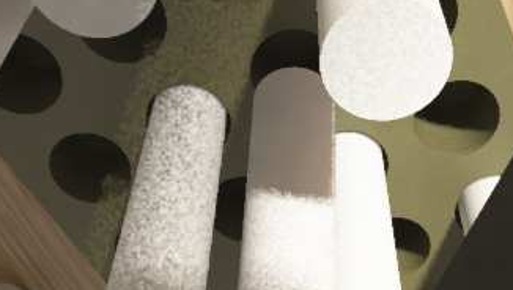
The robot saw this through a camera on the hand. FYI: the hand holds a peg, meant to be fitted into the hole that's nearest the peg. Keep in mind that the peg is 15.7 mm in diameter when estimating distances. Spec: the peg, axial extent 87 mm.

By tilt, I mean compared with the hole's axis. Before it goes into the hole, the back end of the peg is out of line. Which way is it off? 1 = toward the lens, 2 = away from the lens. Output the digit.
2
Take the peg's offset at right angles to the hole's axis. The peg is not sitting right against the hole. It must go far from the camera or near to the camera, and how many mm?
Near to the camera, by 1.0 mm.
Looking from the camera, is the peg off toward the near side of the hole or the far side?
Far side
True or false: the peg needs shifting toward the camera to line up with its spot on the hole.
True
